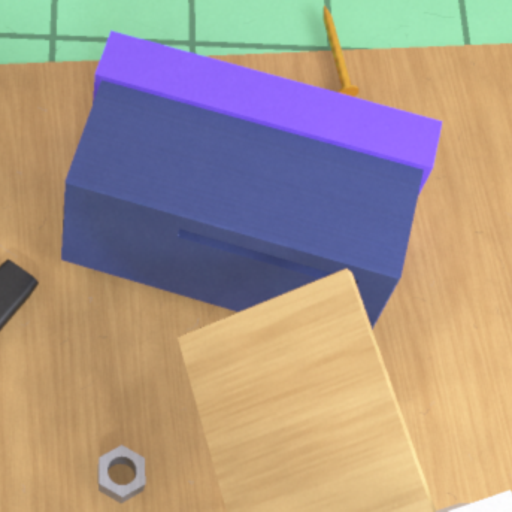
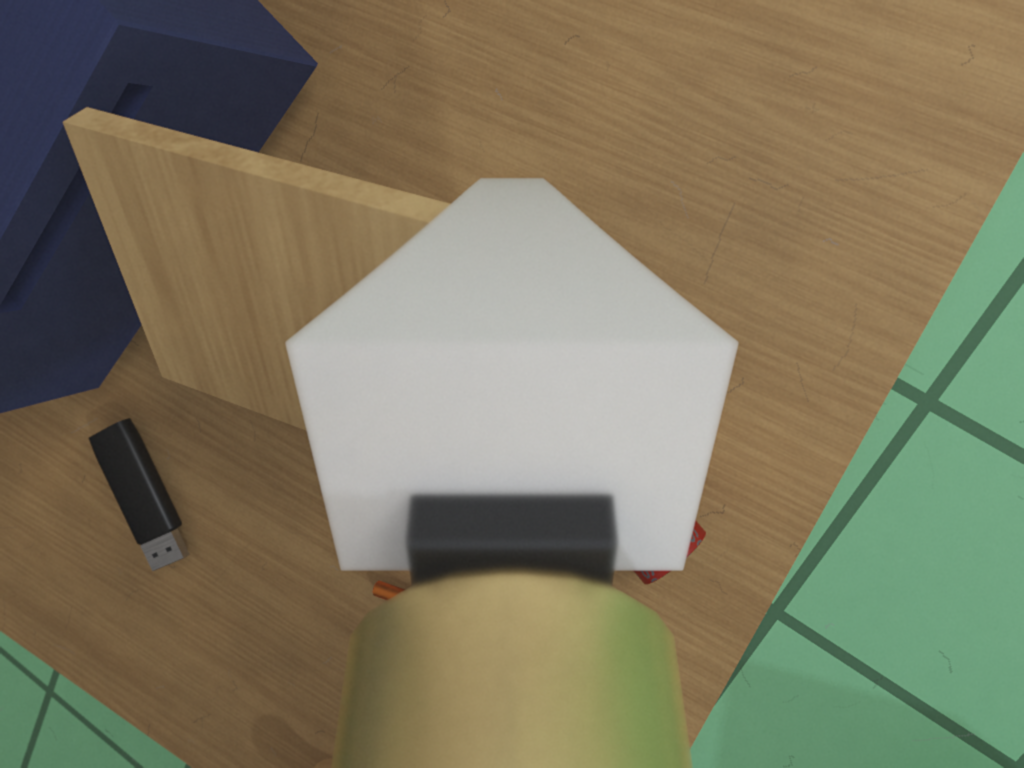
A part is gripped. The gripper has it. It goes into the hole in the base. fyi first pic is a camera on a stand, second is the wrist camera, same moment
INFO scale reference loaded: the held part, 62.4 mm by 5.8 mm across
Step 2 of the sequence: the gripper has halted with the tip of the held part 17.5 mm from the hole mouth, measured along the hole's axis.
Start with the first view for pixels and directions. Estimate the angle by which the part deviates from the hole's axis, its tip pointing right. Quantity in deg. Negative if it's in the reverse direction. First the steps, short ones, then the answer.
Tip at (263, 305)
50 mm back along its center line: (308, 447)
If it were straight, that would be at (227, 443)
The difference has a component of 80.3 px right
At about 3.2 px/mm, that's 80.3 / 3.2 = 25.1 mm
Its rear end leans asin(25.1 / 50) = 30° that way, so its tip points left
=> -30
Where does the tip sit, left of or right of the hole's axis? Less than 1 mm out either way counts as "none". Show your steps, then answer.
Tip at (263, 305), hole at (267, 258)
Gap along the axis ≈ 17.5 mm
Pushed straight in, it lands at (275, 260)
Its miss has a component of 8.4 px right
Scale that way ≈ 2.97 px/mm
Offset = 8.4 / 2.97 = 2.8 mm
=> right
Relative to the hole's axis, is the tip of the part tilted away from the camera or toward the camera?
toward
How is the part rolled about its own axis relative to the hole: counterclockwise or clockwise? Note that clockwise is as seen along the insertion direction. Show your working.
Across its tip, its midline runs from (180, 339) to (349, 270)
Matched to the hole, that would run from (173, 323) to (351, 287)
So it's rolled about 30° counterclockwise
=> counterclockwise
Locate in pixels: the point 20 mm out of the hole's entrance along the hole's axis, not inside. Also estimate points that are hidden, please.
(253, 310)
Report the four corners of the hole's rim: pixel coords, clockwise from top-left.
(179, 228), (359, 280), (355, 288), (177, 237)
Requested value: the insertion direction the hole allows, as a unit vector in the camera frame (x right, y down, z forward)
[0.29, -0.82, 0.49]
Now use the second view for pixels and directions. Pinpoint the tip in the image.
(128, 257)
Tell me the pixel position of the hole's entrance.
(69, 206)
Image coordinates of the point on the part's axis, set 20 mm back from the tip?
(208, 283)
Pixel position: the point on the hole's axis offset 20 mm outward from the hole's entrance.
(130, 275)
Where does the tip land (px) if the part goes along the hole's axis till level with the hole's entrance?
(74, 195)
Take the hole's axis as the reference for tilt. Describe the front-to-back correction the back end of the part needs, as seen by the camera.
Leaning away from the camera
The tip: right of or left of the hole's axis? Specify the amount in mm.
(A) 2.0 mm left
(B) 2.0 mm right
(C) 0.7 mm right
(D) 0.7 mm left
B
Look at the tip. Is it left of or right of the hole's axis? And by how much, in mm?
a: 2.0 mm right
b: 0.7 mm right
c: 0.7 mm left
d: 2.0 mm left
a
